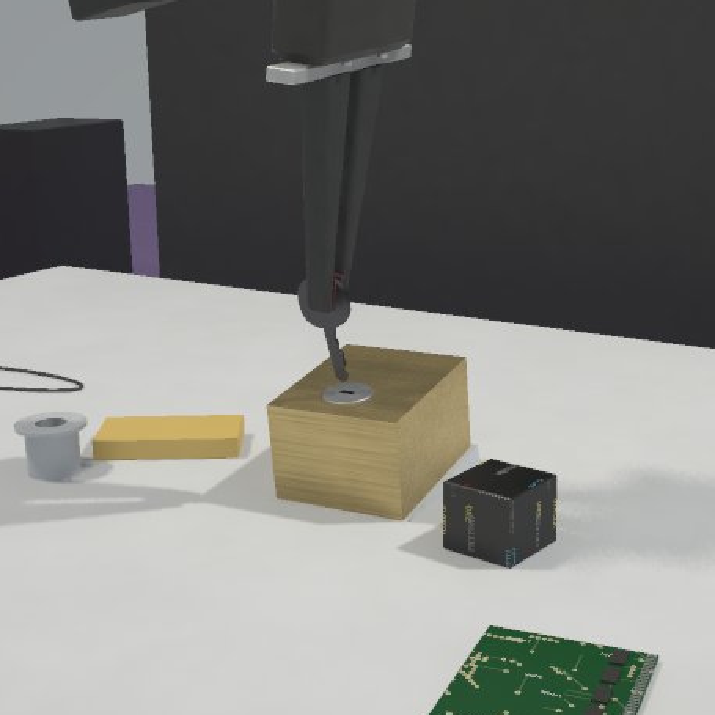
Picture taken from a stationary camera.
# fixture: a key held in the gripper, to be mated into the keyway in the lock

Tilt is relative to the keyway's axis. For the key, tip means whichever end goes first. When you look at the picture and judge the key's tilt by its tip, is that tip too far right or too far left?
The tip is too far right.
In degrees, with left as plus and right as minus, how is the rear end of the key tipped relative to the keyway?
+8.8°
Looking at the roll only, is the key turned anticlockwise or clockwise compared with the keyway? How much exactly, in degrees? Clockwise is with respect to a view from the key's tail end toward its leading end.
Hard to tell from this view: probably between 15.0° clockwise and 38.0° anticlockwise. I'd look again from closer, or from another side.
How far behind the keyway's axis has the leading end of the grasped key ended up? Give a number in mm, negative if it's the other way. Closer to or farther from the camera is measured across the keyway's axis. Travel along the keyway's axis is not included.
0.6
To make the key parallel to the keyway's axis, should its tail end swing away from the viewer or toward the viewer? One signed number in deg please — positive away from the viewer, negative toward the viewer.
-0.7
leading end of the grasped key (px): x=344, y=381
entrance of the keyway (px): x=347, y=392
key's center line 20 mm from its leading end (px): x=334, y=342
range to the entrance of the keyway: 61.6 cm
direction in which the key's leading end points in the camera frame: [0.24, 0.92, 0.30]
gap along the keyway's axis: 5.8 mm
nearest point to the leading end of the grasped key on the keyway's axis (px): x=346, y=381
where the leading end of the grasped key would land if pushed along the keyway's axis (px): x=345, y=392
